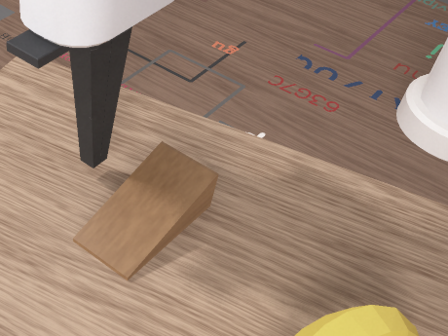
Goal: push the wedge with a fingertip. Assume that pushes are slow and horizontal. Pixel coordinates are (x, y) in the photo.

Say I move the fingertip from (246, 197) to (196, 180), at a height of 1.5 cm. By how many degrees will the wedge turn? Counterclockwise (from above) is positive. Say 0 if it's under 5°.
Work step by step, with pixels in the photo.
In the photo, it goes mostly left.
The center of mass is at (156, 203). Projected to the push's height, it's at (157, 197).
The push's line passes above the center of mass.
Pushing left, above the center of mass, turns it counterclockwise.
Answer: 18
